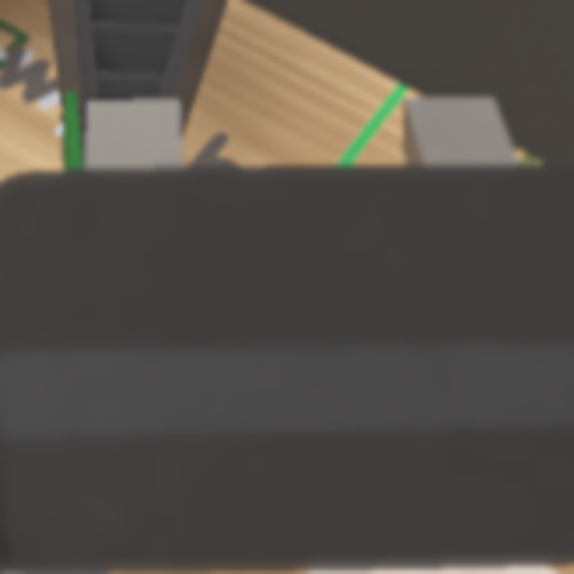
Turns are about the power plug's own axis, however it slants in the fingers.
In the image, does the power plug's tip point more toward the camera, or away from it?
away
